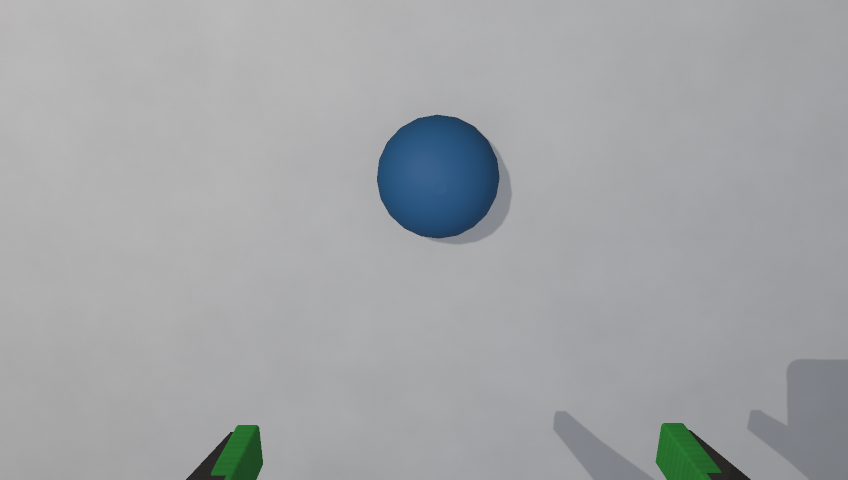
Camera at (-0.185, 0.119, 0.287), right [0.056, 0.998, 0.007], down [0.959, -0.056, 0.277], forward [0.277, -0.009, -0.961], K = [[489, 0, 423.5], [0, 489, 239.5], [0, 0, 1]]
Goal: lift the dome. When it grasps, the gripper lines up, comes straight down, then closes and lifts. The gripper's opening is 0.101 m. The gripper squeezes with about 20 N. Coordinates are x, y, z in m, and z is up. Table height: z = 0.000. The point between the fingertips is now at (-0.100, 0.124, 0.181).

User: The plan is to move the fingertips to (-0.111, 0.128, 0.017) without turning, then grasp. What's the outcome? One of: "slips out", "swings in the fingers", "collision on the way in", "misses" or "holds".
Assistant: slips out

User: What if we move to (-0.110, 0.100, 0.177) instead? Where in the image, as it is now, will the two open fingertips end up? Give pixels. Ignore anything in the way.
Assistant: (167, 405) and (558, 403)

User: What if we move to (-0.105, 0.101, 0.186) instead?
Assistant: (157, 443) and (571, 441)

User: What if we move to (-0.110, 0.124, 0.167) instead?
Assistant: (273, 376) and (635, 375)

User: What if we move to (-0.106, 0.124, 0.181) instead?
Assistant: (258, 423) and (659, 421)

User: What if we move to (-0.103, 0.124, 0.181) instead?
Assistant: (259, 433) and (658, 432)
